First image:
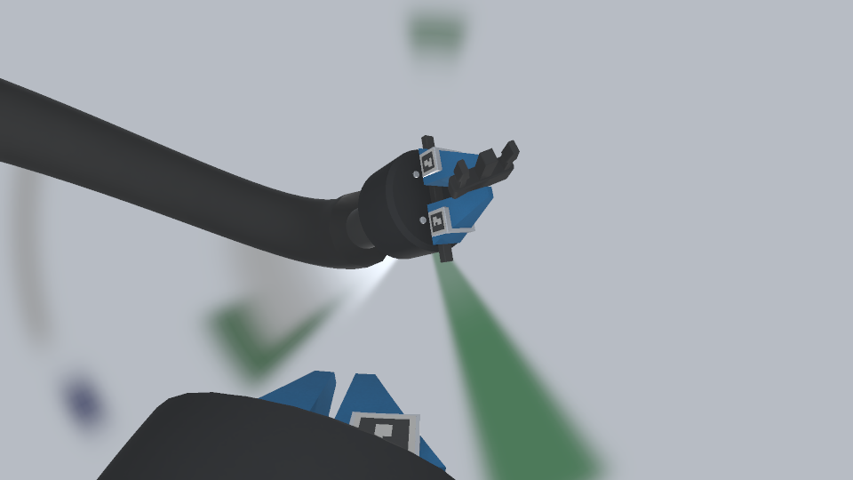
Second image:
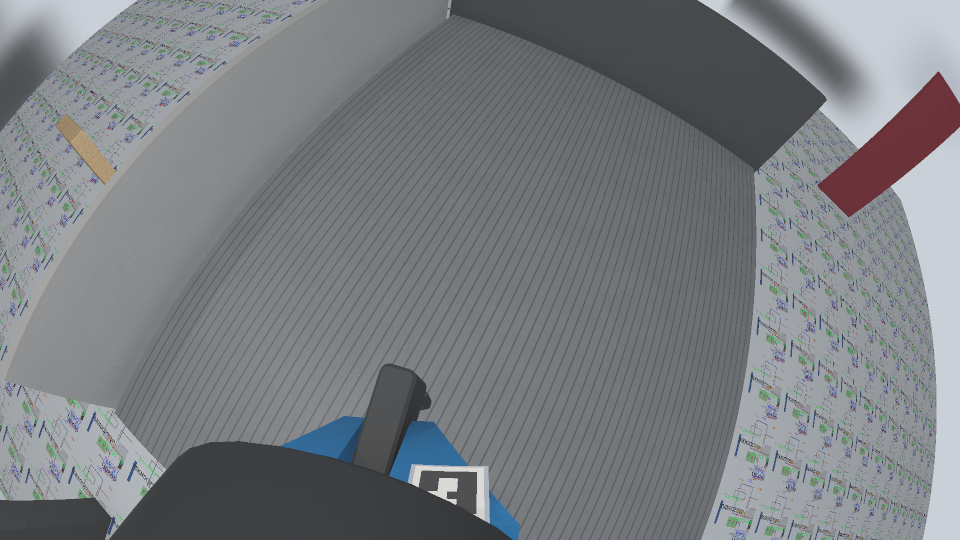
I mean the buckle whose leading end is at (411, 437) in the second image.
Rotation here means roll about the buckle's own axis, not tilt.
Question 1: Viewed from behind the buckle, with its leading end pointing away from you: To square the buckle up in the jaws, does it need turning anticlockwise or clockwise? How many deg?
Anticlockwise, 14°
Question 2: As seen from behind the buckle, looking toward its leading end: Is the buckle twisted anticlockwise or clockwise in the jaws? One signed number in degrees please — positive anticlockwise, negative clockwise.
-14
